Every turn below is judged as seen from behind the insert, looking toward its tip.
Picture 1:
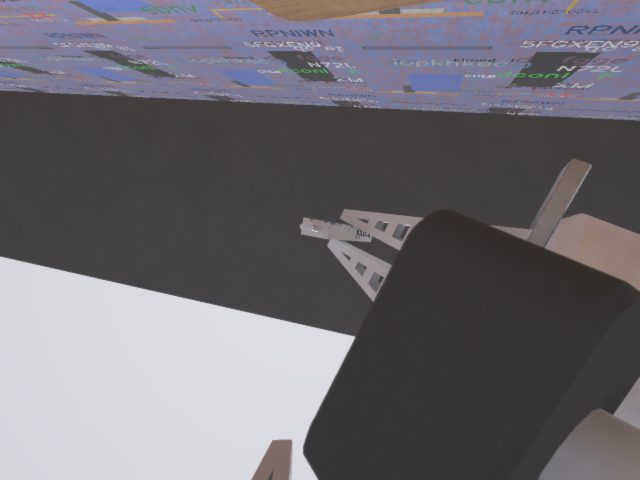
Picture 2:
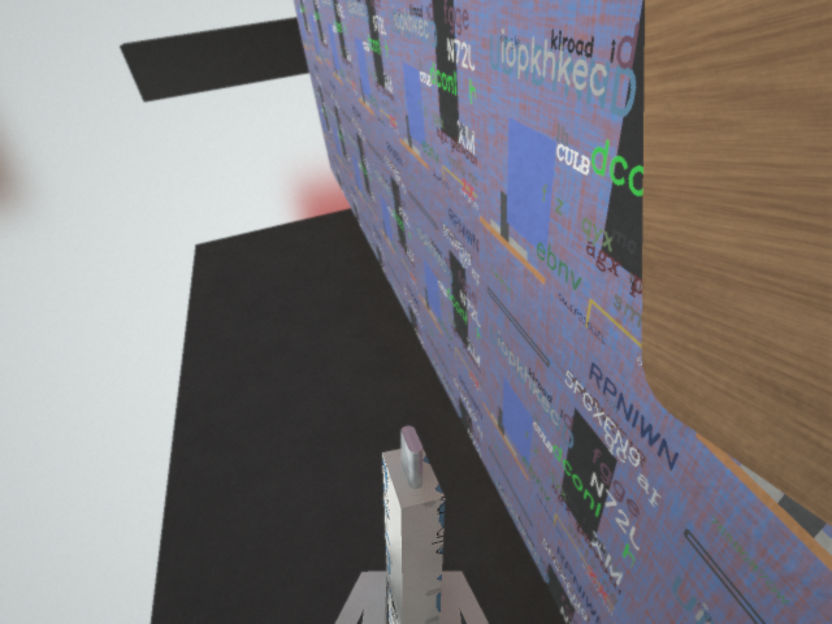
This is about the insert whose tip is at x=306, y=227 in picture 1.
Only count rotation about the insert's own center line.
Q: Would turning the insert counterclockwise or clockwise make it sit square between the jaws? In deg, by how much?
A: 16.4 degrees counterclockwise
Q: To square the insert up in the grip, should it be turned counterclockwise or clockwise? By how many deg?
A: 16.4 degrees counterclockwise
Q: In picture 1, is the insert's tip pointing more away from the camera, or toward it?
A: toward
